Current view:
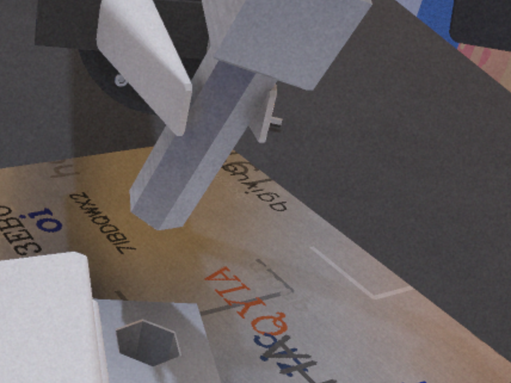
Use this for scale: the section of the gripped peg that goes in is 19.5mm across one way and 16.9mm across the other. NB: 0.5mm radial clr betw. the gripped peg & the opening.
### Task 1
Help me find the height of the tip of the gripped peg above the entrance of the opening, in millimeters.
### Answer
31.0 mm
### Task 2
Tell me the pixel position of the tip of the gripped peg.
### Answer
(155, 209)
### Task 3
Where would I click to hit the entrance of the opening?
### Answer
(147, 342)
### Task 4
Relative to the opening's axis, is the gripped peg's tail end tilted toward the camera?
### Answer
yes
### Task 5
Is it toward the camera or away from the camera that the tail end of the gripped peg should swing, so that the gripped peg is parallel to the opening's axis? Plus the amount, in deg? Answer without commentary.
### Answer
away, 8 degrees
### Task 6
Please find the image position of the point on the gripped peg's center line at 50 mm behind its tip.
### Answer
(234, 78)
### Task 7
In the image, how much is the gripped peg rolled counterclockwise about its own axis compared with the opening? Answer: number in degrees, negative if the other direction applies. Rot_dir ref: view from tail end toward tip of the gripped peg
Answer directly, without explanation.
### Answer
-2
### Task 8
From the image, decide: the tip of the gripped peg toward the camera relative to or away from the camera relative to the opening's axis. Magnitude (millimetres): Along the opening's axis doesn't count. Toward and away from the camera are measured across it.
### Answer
away, 24.7 mm
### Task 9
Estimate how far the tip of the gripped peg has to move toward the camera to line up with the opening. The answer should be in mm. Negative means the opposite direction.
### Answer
24.7
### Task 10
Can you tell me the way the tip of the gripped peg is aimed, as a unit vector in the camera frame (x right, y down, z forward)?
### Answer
[-0.34, 0.67, 0.67]
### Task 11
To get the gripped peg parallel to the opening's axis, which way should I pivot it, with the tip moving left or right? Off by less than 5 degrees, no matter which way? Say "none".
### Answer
right
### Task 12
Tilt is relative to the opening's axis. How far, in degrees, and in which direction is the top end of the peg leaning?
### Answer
16° to the right
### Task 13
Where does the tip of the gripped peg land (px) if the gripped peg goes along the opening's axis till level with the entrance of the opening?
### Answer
(139, 290)
